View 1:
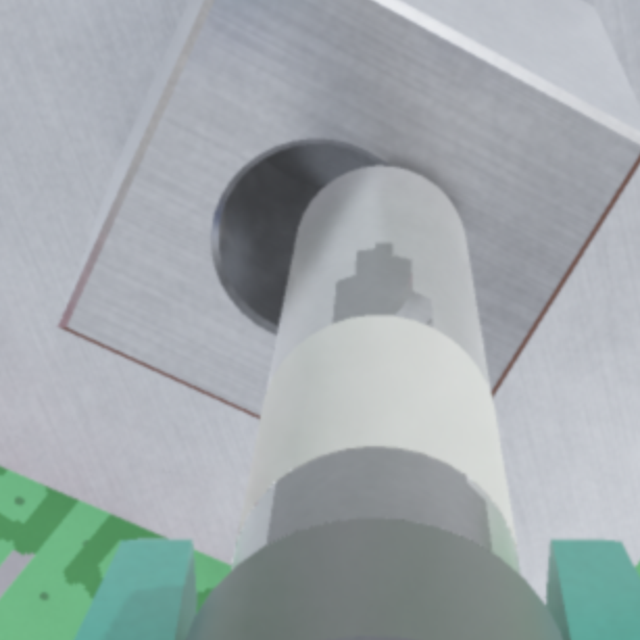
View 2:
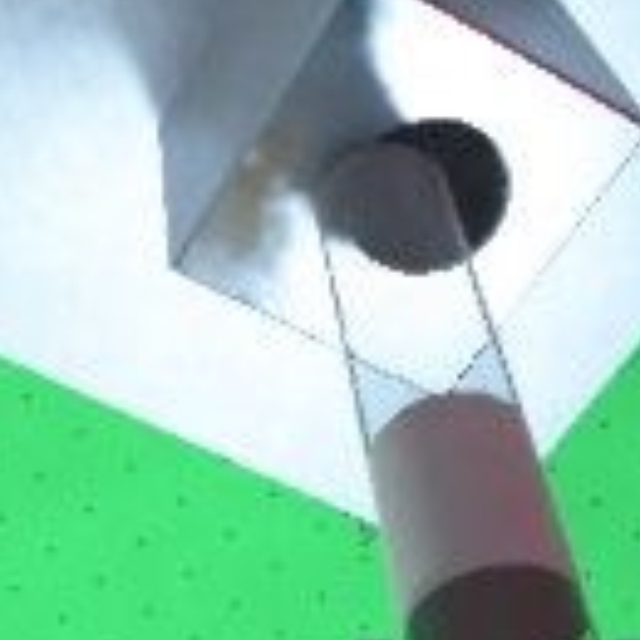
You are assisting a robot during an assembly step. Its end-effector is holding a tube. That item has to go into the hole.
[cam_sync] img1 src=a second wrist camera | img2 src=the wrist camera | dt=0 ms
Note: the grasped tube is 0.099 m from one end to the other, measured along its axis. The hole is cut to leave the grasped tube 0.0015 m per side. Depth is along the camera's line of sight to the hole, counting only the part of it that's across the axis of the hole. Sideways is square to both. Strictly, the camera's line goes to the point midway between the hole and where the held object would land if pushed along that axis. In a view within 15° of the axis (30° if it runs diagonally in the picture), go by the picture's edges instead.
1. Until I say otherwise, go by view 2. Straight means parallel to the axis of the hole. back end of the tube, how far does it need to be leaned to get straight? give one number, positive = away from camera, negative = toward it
-7°
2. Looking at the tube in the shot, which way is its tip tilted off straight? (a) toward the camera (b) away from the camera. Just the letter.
a
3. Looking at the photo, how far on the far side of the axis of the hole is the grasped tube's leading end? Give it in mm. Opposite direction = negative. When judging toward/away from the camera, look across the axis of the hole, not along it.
-2.7
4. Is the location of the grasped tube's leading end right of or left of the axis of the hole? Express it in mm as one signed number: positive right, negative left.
-5.5
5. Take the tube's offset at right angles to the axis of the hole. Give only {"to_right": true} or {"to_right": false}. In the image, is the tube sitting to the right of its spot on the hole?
{"to_right": false}
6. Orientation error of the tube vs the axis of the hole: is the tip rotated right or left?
Right
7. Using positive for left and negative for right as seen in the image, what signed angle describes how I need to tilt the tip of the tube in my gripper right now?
2°
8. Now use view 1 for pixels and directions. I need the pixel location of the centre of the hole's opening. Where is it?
(318, 245)
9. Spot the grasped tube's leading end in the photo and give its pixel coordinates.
(380, 250)
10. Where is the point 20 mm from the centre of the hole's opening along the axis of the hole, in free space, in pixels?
(313, 330)
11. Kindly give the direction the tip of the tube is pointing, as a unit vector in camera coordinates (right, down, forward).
[0.02, -0.46, 0.89]
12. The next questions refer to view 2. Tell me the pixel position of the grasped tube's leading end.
(380, 201)
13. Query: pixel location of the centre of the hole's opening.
(427, 198)
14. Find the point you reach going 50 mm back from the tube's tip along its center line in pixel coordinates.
(450, 460)
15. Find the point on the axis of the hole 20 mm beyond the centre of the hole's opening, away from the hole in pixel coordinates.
(456, 270)
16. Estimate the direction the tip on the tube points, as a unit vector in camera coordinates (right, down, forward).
[-0.02, -0.71, 0.71]
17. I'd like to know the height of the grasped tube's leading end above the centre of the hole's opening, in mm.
1.1 mm
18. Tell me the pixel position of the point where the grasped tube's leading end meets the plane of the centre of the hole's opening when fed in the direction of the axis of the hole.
(378, 197)
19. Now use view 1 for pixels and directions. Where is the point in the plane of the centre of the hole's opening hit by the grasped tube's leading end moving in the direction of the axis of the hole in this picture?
(380, 246)
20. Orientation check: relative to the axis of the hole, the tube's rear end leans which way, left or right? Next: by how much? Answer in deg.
Left, 1 degree
